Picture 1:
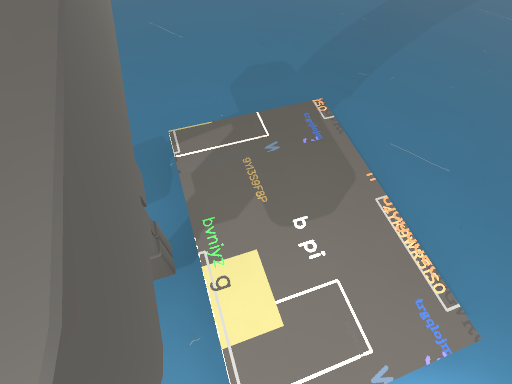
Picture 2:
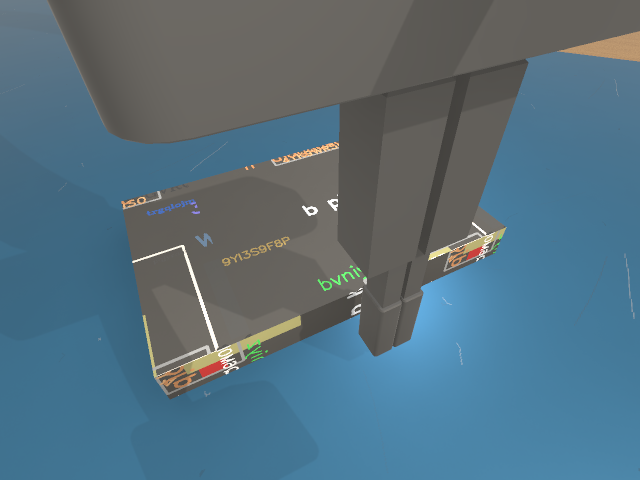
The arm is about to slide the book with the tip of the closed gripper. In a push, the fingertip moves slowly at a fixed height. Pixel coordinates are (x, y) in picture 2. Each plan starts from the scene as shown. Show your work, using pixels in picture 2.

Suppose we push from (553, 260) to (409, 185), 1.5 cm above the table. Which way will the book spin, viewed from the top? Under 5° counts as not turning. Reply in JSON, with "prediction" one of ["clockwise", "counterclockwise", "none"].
Center of mass: (304, 226)
Looking along the push, its line passes 7.3 cm right of the center of mass.
Pushing on the right turns it counterclockwise.
Answer: {"prediction": "counterclockwise"}

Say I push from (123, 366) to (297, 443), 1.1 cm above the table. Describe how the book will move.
Center of mass: (304, 226)
Looking along the push, its line passes 11.1 cm right of the center of mass.
Pushing on the right turns it counterclockwise.
Answer: It slides, and turns counterclockwise by about 25° (seen from above).

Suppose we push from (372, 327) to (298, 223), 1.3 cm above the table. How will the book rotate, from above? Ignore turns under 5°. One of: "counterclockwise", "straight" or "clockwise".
Center of mass: (304, 226)
Looking along the push, its line passes 0.2 cm left of the center of mass.
That leaves almost no lever to turn it.
Answer: straight

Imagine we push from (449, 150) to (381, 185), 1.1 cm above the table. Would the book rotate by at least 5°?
Center of mass: (304, 226)
Looking along the push, its line passes 0.1 cm right of the center of mass.
That leaves almost no lever to turn it.
Answer: No.

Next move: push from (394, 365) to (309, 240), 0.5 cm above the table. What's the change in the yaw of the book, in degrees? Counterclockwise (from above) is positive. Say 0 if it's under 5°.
Center of mass: (304, 226)
The line of the push goes through the center of mass.
That leaves almost no lever to turn it.
Answer: 0
